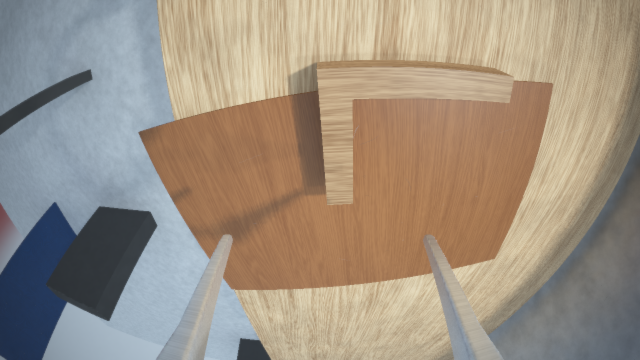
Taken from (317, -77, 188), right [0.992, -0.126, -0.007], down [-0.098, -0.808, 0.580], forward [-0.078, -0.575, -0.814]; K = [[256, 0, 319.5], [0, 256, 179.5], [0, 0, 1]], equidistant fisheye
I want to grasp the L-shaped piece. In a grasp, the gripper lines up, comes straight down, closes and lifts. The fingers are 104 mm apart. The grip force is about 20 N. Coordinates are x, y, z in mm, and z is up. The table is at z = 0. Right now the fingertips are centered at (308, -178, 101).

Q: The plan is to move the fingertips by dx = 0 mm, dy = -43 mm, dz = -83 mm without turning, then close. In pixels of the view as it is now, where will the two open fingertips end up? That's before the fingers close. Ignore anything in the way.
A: (273, 199) and (390, 199)

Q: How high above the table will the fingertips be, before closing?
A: 18 mm

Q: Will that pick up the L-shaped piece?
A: No

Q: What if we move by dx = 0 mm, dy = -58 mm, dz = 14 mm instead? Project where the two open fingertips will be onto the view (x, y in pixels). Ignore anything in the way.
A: (259, 309) and (413, 306)

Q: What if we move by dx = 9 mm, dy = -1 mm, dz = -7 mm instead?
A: (250, 229) and (435, 227)

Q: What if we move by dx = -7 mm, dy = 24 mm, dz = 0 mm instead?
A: (203, 204) and (417, 206)

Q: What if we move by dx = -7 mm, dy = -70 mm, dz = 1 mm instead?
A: (258, 300) and (399, 300)
